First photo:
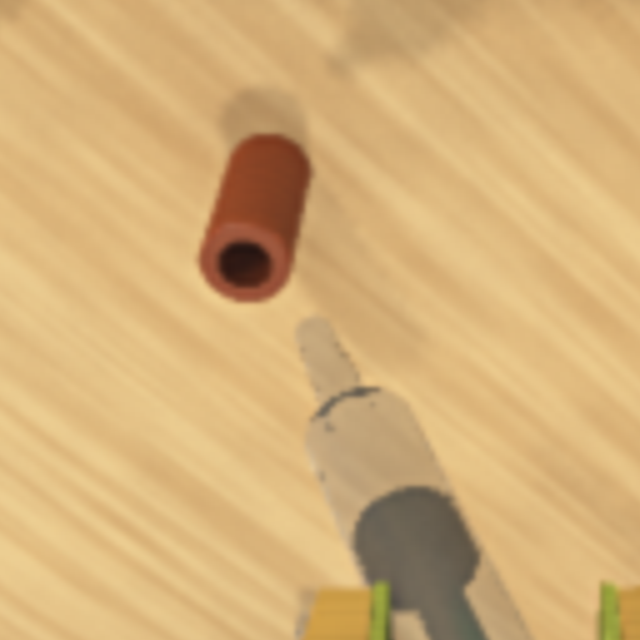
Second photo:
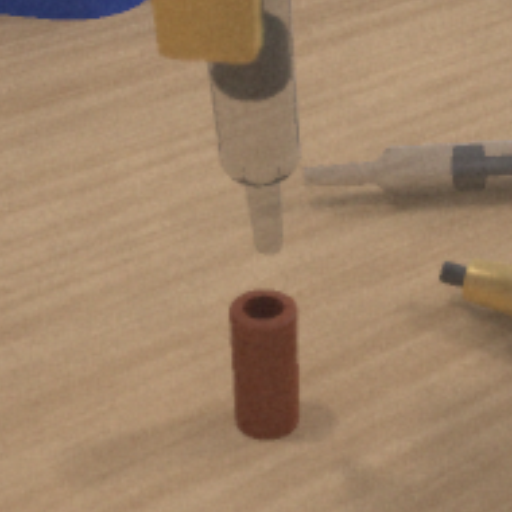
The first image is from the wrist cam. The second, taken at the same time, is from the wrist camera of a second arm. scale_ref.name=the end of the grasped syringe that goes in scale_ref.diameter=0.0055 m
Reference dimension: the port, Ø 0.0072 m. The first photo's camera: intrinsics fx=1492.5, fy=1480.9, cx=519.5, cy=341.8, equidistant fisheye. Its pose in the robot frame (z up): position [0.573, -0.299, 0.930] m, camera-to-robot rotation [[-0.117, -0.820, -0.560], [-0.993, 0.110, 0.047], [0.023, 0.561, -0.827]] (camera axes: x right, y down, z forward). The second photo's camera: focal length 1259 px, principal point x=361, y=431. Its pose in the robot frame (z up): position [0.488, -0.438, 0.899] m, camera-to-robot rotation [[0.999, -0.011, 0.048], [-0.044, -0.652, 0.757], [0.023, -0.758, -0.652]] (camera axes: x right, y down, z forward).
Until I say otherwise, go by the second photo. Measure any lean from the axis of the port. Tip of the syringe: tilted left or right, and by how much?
Right by 3°

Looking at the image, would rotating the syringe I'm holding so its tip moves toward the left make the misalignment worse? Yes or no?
No

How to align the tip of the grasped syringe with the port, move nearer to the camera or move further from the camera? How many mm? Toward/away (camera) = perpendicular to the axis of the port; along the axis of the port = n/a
11.0 mm further

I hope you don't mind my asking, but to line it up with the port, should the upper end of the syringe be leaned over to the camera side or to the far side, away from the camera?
Far side

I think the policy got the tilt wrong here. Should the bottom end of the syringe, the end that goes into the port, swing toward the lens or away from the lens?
toward
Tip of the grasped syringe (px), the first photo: x=312, y=332
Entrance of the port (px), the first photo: x=244, y=264
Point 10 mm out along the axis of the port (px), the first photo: x=233, y=307
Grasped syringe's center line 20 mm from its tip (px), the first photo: x=359, y=433
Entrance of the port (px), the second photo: x=263, y=307
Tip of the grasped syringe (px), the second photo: x=268, y=244
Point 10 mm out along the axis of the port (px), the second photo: x=261, y=258
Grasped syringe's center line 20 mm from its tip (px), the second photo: x=260, y=156
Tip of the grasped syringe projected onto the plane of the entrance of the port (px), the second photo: x=271, y=345
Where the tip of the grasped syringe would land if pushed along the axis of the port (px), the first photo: x=327, y=244

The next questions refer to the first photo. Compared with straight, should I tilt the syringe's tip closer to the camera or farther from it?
Closer to the camera.
